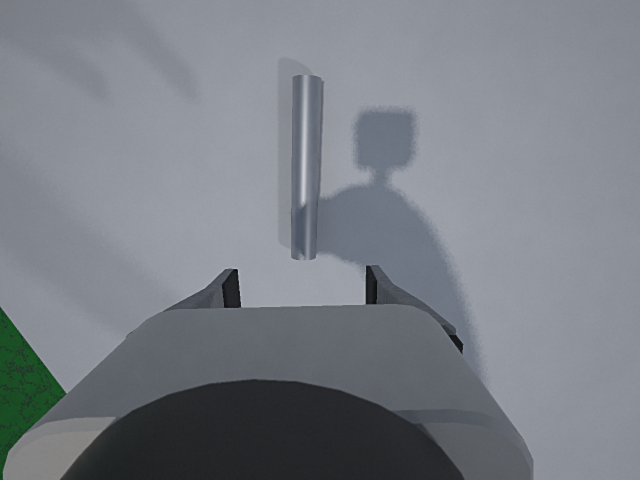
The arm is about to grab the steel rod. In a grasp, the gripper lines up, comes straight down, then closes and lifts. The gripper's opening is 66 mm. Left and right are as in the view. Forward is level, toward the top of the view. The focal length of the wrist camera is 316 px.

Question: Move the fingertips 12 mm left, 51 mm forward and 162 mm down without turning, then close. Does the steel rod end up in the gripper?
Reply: Yes.

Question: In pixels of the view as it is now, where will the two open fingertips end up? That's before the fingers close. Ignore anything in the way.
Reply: (264, 174) and (331, 172)

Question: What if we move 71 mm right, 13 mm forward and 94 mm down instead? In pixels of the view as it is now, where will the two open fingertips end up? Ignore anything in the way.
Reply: (355, 227) and (437, 225)

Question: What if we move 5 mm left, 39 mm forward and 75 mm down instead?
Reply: (254, 197) and (346, 195)

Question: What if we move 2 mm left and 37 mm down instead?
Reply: (250, 266) and (354, 263)

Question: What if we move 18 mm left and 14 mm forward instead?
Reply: (202, 264) and (330, 261)
